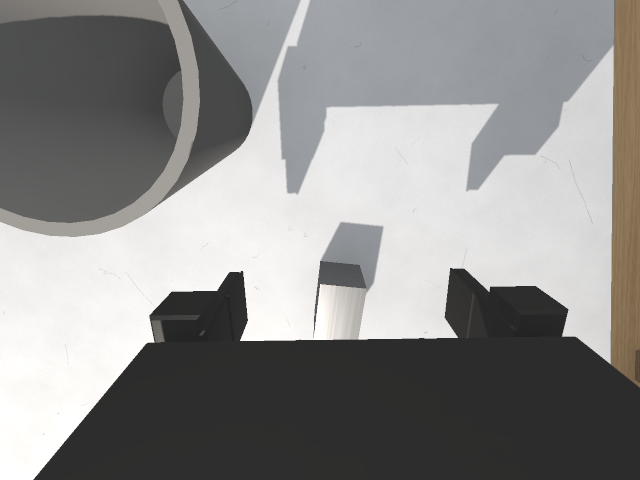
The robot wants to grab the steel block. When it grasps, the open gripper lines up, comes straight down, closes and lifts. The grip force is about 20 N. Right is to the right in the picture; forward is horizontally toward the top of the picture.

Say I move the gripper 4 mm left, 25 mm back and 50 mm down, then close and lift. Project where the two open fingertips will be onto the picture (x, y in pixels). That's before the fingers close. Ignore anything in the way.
(260, 293) and (405, 291)

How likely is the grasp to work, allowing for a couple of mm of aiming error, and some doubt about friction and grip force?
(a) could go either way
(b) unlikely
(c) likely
c
